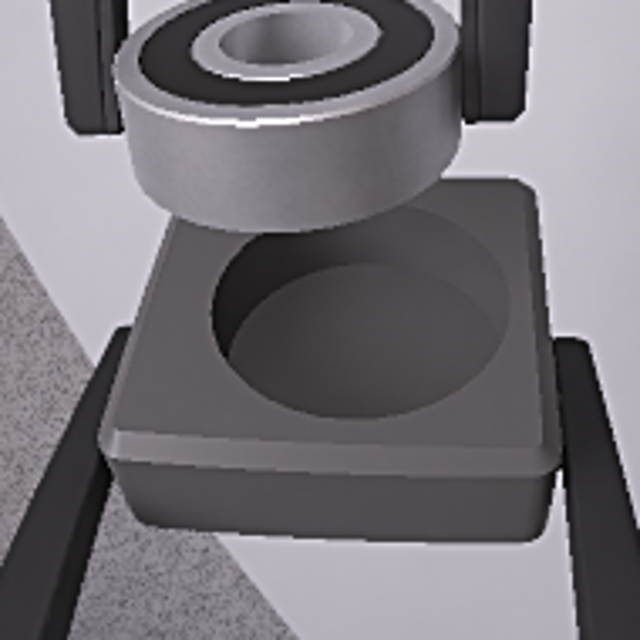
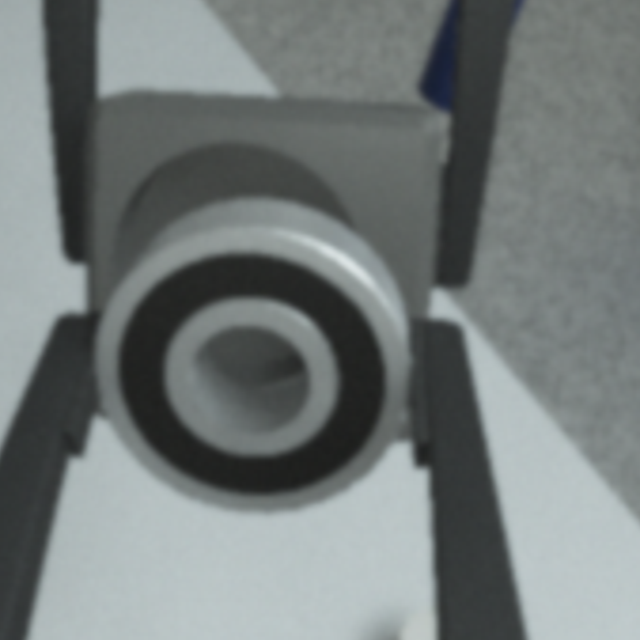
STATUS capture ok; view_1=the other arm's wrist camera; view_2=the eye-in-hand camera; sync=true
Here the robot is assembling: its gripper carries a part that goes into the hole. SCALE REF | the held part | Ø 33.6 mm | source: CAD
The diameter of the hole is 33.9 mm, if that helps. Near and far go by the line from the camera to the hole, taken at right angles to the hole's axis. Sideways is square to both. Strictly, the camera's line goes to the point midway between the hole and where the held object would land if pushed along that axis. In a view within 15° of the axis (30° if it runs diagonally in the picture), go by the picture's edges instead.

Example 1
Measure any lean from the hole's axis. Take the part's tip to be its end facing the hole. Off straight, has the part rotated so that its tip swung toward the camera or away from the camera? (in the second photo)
Toward the camera
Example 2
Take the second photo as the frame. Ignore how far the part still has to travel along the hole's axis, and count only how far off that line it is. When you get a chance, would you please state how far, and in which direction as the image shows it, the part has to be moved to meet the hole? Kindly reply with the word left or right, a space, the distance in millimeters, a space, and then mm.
left 6.7 mm
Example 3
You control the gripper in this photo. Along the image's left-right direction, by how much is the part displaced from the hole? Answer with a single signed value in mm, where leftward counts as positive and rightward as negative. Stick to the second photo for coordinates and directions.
-6.7 mm
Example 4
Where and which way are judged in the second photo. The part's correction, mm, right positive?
-6.7 mm
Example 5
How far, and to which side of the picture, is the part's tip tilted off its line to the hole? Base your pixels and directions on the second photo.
3° to the left
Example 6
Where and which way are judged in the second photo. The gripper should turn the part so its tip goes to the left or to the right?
So the tip goes to the right.
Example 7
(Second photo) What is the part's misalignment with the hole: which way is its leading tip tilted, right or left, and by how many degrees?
Left, 3 degrees
